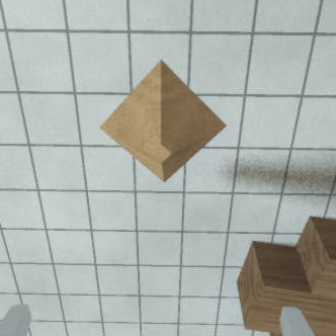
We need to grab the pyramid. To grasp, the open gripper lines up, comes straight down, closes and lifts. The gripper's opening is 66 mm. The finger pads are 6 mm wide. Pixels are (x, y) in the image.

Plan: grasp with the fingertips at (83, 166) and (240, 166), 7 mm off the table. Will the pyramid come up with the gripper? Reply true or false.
false
